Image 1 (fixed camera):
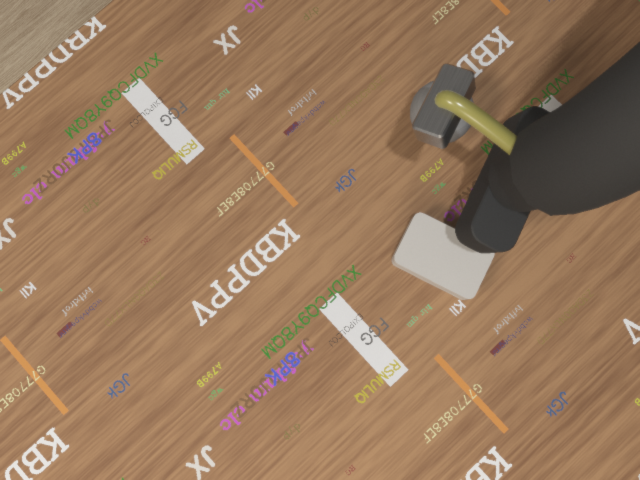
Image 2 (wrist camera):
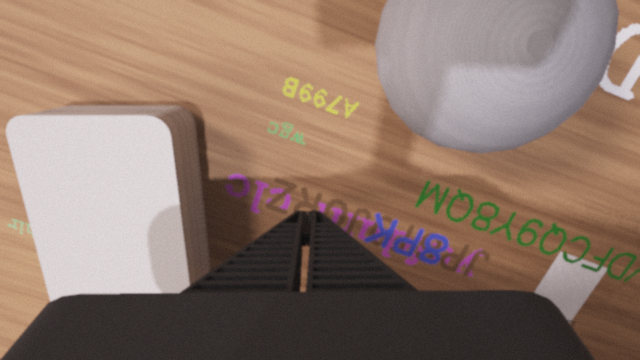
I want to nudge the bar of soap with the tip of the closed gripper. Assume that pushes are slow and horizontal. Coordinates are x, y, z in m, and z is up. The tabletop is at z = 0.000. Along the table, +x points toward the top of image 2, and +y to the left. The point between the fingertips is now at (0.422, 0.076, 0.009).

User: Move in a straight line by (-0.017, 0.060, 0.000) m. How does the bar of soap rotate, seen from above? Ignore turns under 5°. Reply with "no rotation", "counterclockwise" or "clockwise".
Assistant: clockwise

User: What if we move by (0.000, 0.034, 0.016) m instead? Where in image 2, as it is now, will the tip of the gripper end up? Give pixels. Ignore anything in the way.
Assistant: (213, 234)

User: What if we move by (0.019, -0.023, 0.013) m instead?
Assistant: (370, 182)
